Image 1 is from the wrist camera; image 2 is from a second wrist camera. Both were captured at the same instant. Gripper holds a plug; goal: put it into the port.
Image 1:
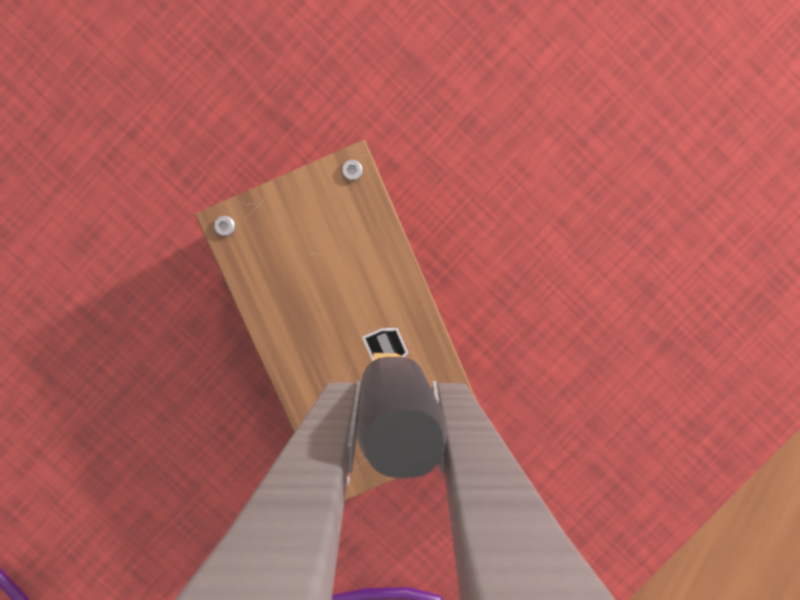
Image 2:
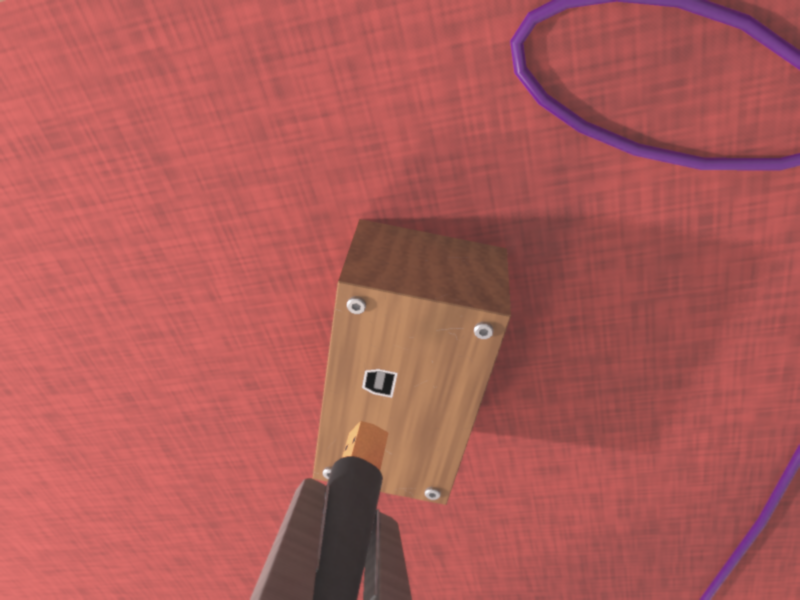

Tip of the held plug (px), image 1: (391, 372)
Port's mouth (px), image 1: (386, 347)
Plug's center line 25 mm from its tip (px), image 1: (396, 398)
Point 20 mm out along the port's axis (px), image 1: (385, 362)
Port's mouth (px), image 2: (379, 382)
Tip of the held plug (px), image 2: (367, 433)
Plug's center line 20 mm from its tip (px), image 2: (350, 501)
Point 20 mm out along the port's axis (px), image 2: (368, 437)
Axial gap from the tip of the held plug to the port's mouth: 20.9 mm
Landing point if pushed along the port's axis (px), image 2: (379, 375)
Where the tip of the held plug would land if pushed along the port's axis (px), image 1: (391, 355)

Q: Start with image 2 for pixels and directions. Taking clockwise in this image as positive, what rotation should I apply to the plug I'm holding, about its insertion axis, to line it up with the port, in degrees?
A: -23.7°

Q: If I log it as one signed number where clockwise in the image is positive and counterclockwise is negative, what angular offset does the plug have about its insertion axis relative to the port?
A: 23.7°

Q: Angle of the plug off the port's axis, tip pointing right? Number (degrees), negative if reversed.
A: 2.3

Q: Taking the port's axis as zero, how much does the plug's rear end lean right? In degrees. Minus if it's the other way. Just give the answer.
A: -2.3

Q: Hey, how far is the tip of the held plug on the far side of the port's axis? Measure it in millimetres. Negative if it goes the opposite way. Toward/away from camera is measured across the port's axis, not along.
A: -2.3

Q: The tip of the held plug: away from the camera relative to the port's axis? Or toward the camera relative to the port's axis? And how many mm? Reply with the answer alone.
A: 2.3 mm toward

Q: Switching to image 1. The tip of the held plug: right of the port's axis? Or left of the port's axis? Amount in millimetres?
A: 1.2 mm right
